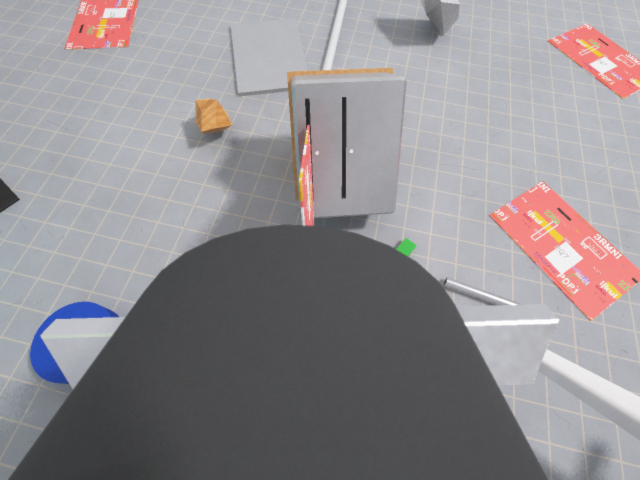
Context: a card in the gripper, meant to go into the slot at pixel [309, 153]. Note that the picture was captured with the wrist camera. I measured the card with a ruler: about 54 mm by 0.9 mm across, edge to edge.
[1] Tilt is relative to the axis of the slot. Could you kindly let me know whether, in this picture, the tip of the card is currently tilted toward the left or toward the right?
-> The tip is tilted toward the right.
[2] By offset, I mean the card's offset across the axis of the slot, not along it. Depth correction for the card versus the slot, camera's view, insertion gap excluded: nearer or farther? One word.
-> nearer
